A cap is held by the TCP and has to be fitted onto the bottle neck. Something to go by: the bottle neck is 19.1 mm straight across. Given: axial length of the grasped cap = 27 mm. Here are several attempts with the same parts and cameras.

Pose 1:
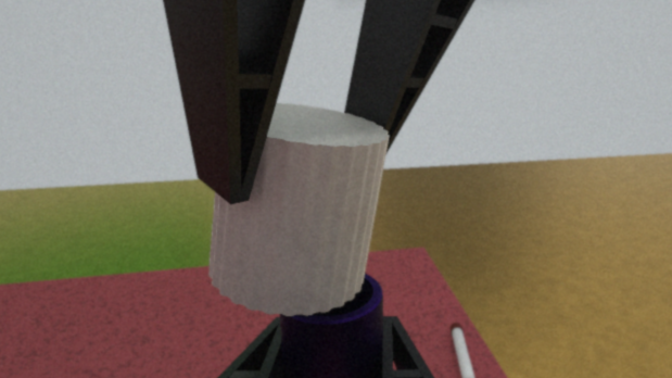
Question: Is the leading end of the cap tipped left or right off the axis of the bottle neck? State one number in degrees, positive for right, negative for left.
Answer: -10
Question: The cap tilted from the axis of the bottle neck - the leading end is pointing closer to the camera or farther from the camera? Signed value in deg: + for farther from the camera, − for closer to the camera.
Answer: 3
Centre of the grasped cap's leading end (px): (288, 269)
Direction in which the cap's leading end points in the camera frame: [-0.17, 0.95, 0.26]
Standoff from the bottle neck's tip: 0.0060 m

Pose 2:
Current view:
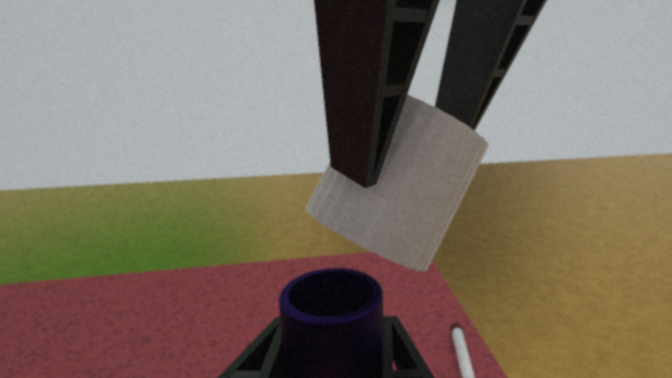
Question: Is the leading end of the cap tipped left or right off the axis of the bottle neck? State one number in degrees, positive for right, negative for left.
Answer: -29
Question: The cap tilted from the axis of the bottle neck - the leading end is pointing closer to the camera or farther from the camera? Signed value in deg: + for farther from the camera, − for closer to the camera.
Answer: -15
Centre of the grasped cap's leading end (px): (366, 238)
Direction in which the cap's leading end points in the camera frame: [-0.45, 0.89, -0.06]
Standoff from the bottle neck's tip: 0.0072 m

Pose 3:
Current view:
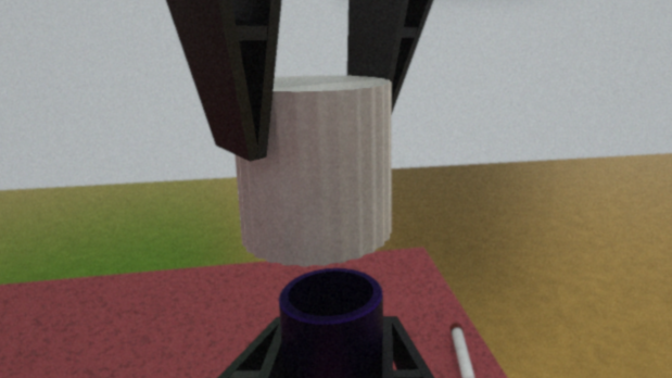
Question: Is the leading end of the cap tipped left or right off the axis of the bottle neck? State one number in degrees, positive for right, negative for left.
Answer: 0
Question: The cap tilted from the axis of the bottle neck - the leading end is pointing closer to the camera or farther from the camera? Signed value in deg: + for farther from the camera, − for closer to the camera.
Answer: 0
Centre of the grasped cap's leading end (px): (318, 231)
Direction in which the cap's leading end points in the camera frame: [0.00, 0.97, 0.24]
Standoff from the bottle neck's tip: 0.0115 m
